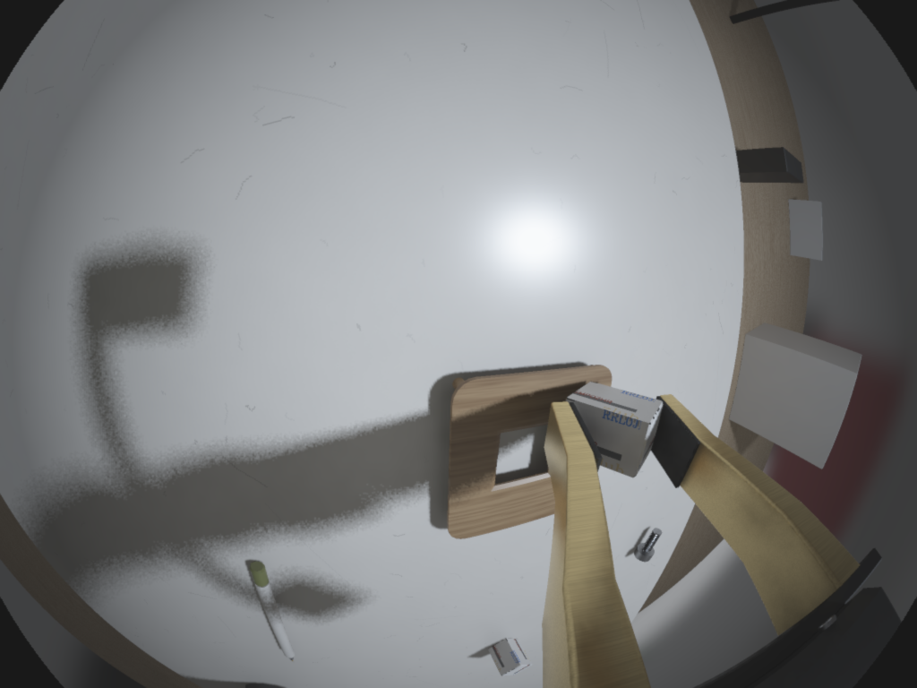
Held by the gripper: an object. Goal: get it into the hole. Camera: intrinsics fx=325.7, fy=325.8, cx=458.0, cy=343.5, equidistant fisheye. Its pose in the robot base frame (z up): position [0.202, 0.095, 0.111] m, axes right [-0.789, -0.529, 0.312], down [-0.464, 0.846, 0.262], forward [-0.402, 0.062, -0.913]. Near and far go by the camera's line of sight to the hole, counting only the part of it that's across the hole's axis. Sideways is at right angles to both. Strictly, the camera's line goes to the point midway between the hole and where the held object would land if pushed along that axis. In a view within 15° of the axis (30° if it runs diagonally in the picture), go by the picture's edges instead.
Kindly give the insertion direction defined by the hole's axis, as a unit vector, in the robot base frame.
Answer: [0.00, 0.00, -1.00]

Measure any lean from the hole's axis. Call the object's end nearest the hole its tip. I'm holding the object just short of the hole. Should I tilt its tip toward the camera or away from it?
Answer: Away from the camera.

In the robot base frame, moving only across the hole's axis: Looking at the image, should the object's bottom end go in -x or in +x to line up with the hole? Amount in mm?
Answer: +x, 2 mm

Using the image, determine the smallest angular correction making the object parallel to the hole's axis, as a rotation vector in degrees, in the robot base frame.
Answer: [-15, 22, 0]

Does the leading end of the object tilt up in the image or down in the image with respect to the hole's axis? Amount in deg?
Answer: down, 18.5°

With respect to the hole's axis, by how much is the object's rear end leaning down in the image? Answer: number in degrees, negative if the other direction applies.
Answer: -18.5
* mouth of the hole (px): [527, 456]
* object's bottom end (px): [574, 413]
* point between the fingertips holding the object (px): [611, 421]
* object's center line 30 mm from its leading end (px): [640, 435]
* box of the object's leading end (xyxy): [558, 382, 588, 446]
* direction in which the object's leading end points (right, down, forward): [-0.70, -0.19, 0.69]
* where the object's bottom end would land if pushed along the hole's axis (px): [565, 407]
